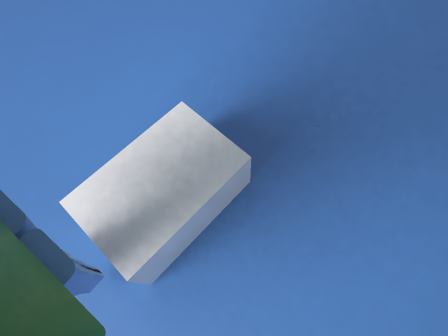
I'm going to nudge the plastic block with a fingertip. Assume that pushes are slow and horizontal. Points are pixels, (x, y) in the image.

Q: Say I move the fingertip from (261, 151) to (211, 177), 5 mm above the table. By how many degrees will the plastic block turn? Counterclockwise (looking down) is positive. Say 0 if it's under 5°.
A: 0

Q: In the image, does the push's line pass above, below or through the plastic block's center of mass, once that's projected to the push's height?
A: Through it

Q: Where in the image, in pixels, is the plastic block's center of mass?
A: (166, 190)
